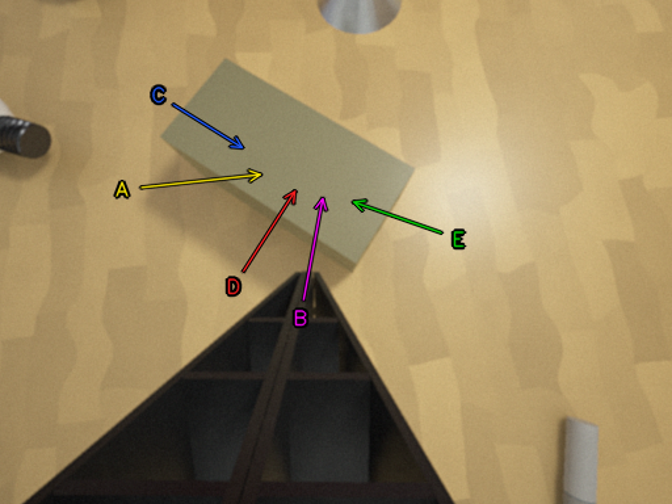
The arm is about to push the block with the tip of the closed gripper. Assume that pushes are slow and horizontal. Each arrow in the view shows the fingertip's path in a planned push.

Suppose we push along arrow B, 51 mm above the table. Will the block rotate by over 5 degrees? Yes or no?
Yes
